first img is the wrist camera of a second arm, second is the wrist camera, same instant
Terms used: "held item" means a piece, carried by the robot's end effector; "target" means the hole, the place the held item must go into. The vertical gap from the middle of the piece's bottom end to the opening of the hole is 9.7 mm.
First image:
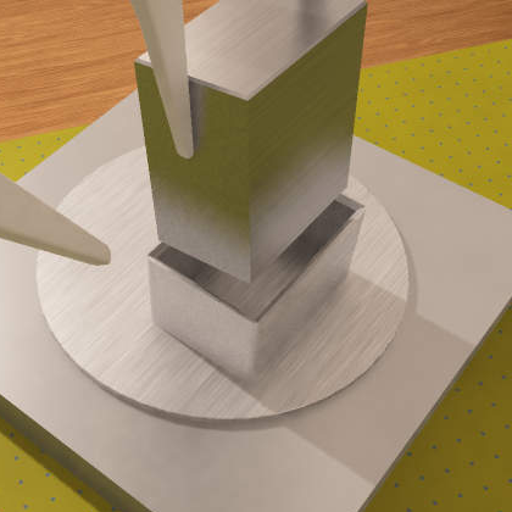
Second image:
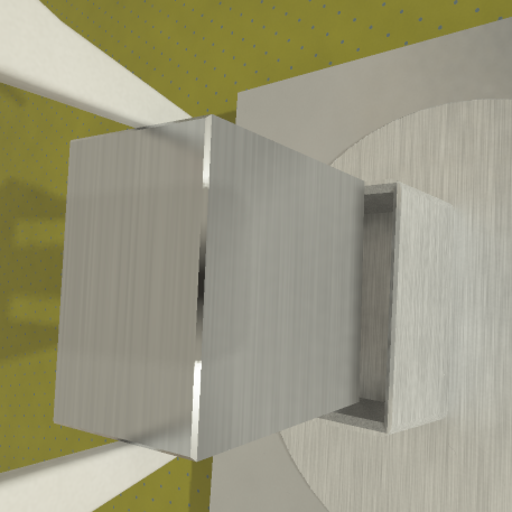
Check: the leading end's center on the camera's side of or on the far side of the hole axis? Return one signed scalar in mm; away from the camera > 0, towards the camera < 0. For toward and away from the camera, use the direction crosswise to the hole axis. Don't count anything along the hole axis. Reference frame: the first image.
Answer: -2.7
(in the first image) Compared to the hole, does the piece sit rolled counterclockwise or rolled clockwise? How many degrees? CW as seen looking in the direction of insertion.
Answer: 0 degrees
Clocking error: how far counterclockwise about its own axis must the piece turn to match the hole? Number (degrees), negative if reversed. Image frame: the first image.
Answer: 0
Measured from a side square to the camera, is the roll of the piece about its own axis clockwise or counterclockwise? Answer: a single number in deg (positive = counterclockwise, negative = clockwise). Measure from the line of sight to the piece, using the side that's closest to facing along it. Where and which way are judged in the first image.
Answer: -35
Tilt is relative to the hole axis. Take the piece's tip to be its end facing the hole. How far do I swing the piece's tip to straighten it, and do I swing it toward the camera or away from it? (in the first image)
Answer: 5°, away from the camera
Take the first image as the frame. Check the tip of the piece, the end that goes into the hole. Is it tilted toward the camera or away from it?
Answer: Toward the camera
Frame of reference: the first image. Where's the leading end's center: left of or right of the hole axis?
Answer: left
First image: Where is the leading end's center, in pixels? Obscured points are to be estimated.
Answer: (254, 214)
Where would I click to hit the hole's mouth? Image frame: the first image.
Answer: (258, 230)
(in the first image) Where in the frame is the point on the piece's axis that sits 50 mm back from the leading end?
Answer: (253, 73)
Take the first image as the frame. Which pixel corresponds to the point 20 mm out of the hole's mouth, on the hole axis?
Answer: (263, 186)
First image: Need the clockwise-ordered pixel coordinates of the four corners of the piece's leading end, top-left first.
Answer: (161, 241), (258, 156), (344, 189), (249, 283)
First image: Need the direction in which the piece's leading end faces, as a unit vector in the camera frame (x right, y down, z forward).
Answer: [0.09, 0.63, 0.77]
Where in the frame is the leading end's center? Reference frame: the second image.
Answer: (301, 287)
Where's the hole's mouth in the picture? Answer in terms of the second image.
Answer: (320, 301)
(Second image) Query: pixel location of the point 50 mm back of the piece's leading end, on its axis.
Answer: (173, 283)
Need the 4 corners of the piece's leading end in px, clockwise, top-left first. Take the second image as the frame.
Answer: (252, 193), (363, 184), (357, 398), (245, 380)
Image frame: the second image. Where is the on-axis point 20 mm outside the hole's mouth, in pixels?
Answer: (275, 298)
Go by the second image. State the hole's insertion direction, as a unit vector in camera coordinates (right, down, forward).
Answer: [0.65, 0.11, 0.75]
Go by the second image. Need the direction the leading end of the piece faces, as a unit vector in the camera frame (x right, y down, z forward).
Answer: [0.55, 0.07, 0.83]
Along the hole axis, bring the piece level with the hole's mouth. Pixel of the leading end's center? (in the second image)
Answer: (321, 289)
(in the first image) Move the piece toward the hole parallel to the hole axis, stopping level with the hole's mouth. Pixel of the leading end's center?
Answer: (252, 235)
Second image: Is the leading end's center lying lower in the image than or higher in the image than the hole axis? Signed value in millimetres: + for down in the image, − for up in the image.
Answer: -3.3
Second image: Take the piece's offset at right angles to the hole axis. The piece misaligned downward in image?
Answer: No
